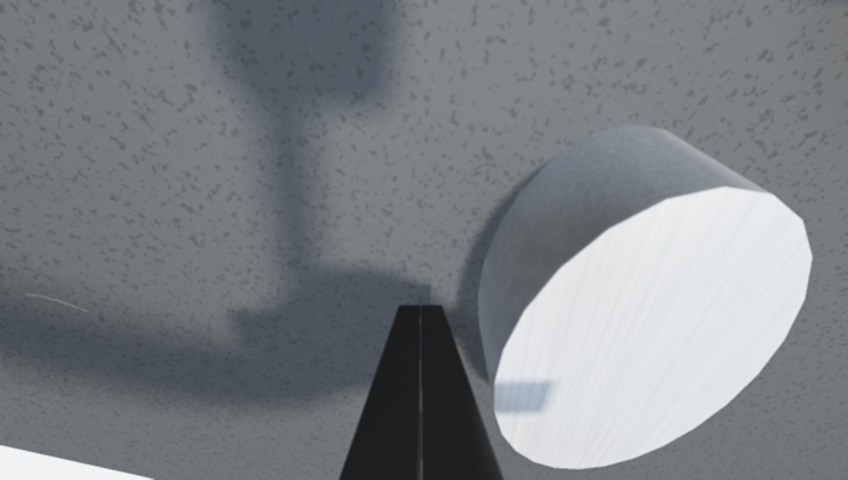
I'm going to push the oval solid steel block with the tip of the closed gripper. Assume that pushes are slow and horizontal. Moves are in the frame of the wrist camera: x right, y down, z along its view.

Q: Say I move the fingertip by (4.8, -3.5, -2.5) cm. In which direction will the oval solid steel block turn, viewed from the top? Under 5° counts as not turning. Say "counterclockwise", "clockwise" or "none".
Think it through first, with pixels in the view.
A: The push goes from (420, 313) to (585, 211).
In the view, it goes mostly right.
The center of mass is at (599, 330). Projected to the push's height, it's at (592, 316).
The push's line passes above the center of mass.
Pushing right, above the center of mass, turns it clockwise.
Answer: clockwise

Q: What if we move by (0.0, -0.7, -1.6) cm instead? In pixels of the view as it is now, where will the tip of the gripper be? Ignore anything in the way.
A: (419, 304)

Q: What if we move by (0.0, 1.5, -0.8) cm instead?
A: (420, 363)

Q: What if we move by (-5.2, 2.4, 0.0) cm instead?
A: (278, 378)
